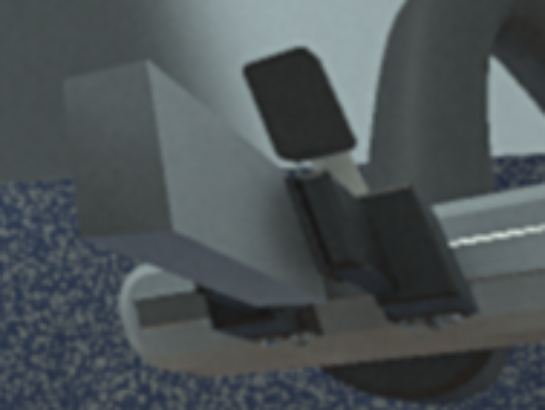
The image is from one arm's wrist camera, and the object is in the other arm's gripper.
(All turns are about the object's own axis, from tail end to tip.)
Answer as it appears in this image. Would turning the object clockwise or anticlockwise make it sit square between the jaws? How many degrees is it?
6.9° anticlockwise
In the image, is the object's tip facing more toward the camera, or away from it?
toward
